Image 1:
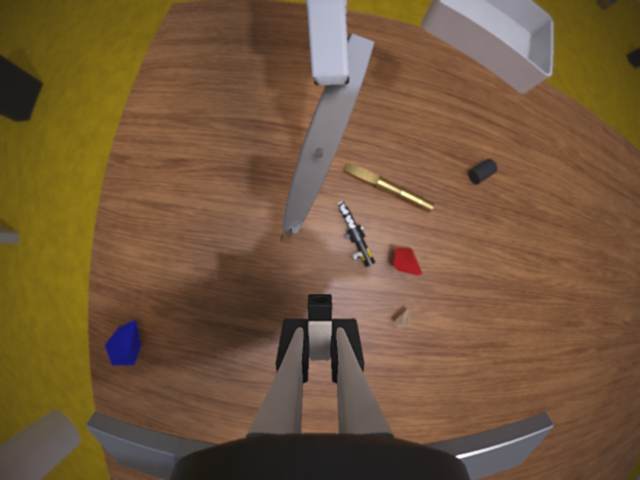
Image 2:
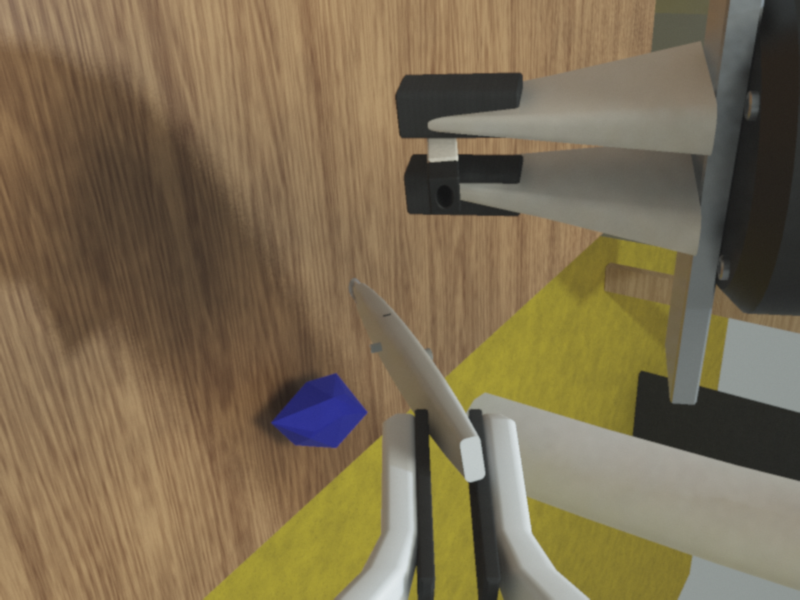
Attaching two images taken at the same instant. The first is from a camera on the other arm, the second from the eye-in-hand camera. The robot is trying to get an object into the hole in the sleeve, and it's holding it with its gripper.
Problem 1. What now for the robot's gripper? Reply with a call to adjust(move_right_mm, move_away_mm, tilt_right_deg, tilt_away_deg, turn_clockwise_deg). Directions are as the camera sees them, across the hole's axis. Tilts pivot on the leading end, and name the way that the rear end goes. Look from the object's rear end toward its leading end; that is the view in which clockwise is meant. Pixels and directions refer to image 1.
adjust(11.0, -19.5, -16, 19, 2)
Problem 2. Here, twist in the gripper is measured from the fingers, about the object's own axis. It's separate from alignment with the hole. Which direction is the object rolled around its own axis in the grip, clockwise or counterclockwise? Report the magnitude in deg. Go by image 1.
Counterclockwise, 10°
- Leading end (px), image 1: (285, 240)
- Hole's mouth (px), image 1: (320, 299)
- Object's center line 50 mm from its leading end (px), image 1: (331, 117)
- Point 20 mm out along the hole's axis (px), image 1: (320, 248)
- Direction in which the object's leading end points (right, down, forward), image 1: [-0.31, 0.64, 0.71]
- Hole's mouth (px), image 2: (444, 196)
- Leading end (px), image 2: (355, 288)
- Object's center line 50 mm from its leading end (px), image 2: (421, 385)
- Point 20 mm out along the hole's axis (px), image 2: (446, 253)
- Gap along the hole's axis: 11.7 mm
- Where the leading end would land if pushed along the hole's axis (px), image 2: (359, 255)
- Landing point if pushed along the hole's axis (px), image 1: (287, 267)
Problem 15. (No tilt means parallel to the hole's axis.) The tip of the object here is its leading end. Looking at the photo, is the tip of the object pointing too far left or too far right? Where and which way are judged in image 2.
It's pointing too far left.
